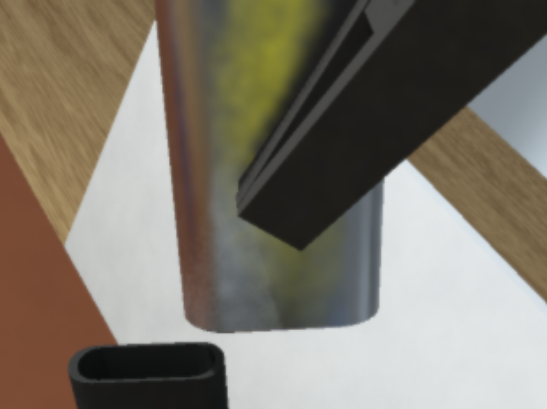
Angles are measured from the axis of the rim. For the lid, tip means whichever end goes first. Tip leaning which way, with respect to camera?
Toward the camera.
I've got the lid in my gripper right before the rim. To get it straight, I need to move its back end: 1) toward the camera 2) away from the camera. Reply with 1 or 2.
1
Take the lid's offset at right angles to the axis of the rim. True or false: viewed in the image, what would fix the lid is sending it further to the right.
False
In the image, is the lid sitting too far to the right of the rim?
Yes
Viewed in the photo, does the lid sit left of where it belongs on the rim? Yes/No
No
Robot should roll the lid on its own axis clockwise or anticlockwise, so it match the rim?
clockwise
